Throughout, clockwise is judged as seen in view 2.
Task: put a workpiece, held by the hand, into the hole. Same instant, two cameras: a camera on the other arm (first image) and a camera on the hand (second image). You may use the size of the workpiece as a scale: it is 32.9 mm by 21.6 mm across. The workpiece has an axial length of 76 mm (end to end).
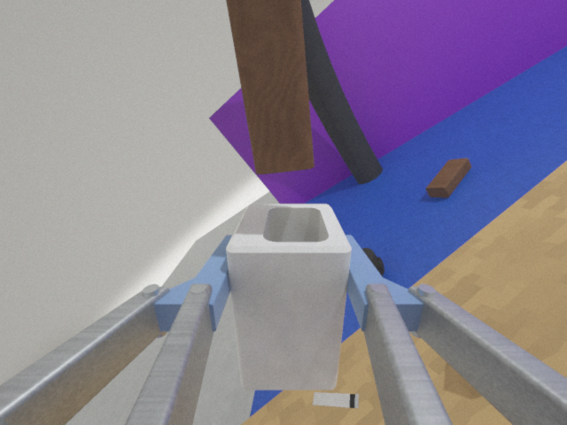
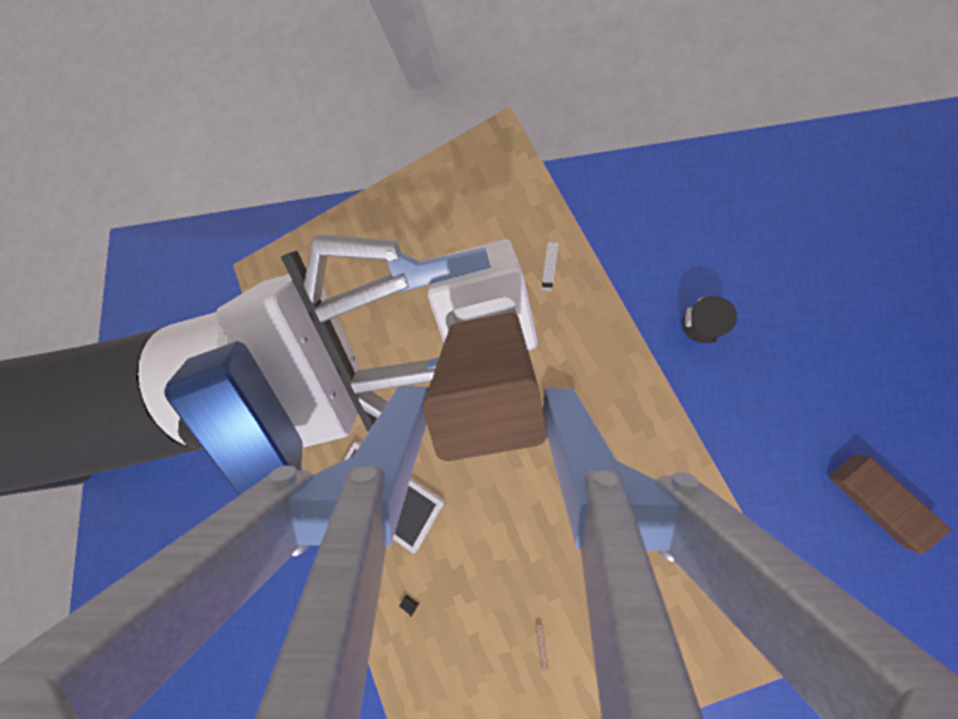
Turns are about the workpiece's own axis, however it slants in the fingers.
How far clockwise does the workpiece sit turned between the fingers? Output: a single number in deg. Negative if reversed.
-12

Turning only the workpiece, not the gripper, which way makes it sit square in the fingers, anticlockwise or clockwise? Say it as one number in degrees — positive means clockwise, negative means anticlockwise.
12

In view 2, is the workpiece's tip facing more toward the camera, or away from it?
away
